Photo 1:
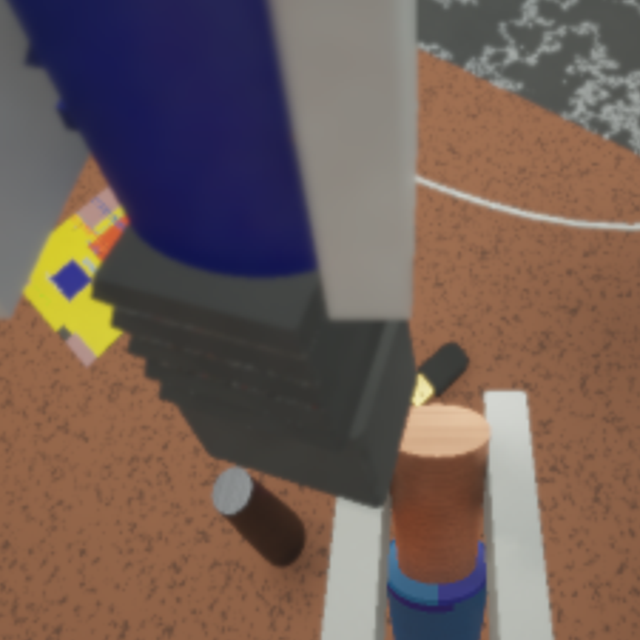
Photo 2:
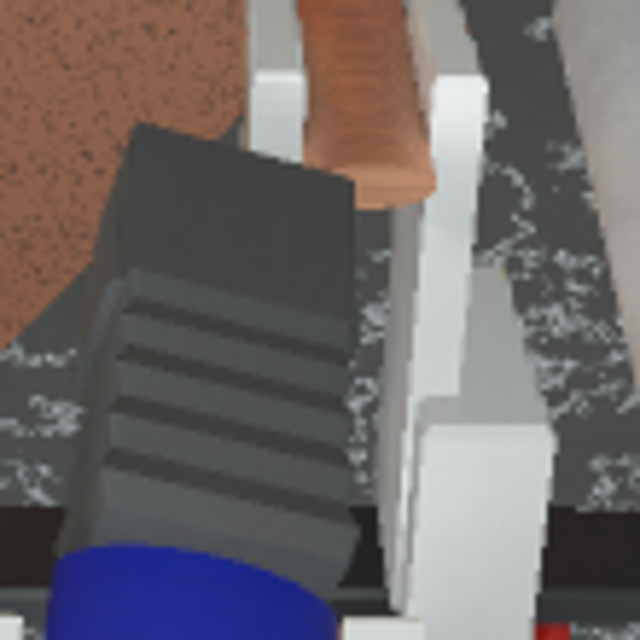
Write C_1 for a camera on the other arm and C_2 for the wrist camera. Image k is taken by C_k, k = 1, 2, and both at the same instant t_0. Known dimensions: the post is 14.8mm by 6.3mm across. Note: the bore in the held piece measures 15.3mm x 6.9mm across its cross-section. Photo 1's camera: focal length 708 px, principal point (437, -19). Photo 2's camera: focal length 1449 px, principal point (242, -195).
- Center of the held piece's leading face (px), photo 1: (315, 413)
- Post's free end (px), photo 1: (437, 429)
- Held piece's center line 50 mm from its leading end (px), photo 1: (226, 181)
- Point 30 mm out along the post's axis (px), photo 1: (437, 317)
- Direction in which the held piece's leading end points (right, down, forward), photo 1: [0.06, 0.79, 0.61]
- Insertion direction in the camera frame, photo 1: [0.00, 0.79, 0.61]
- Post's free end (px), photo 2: (371, 187)
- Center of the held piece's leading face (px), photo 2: (225, 202)
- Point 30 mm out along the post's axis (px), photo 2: (402, 416)
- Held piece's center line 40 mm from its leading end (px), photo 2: (200, 543)
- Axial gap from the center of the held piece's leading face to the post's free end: 3.3 mm
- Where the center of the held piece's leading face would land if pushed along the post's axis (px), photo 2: (225, 180)
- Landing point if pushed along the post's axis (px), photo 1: (318, 424)
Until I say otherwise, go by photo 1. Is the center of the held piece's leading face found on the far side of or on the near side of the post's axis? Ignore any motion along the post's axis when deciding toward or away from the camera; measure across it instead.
Far side
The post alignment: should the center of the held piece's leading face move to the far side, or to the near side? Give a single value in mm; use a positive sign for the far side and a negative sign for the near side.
-4.0
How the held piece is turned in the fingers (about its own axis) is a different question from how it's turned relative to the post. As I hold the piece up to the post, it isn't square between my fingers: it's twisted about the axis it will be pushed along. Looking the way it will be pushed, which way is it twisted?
Clockwise
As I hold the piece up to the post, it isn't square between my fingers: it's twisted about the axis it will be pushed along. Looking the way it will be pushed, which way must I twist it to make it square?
Counterclockwise
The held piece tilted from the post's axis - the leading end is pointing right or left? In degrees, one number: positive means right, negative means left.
3
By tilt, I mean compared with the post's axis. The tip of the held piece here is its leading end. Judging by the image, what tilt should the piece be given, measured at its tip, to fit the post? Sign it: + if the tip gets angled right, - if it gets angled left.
-3°
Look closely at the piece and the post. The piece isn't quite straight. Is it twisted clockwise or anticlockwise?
clockwise
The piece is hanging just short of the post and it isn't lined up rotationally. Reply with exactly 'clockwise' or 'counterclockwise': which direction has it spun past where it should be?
clockwise
